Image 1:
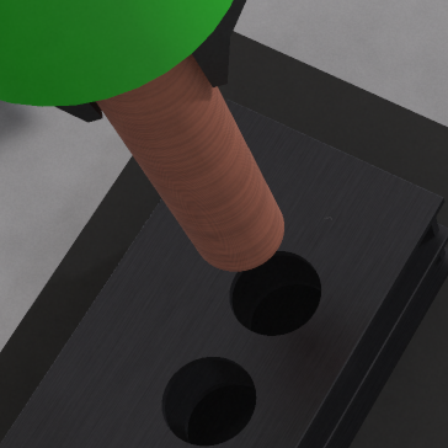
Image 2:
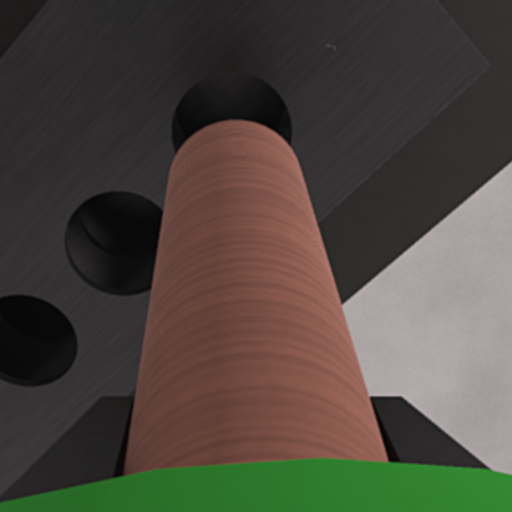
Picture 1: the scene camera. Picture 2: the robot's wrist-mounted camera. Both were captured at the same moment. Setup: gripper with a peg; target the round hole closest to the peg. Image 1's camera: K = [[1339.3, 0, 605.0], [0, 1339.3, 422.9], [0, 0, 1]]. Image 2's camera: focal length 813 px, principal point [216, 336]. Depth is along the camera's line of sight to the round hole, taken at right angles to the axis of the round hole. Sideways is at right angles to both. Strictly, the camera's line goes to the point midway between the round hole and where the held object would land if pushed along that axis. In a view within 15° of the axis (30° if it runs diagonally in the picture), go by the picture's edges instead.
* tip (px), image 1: [239, 229]
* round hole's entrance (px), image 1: [275, 292]
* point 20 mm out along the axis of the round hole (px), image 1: [259, 266]
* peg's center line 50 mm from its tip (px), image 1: [185, 139]
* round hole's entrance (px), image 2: [231, 134]
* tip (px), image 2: [235, 187]
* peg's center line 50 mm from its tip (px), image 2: [243, 310]
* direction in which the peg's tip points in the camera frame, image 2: [0.00, -0.49, 0.87]
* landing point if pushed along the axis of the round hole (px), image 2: [231, 128]
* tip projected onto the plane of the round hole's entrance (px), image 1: [274, 289]
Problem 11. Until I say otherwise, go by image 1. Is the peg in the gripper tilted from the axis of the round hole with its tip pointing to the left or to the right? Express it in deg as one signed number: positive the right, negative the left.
0
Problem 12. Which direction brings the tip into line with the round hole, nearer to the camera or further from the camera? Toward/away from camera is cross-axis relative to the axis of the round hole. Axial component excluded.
nearer
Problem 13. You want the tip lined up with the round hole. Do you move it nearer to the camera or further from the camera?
nearer
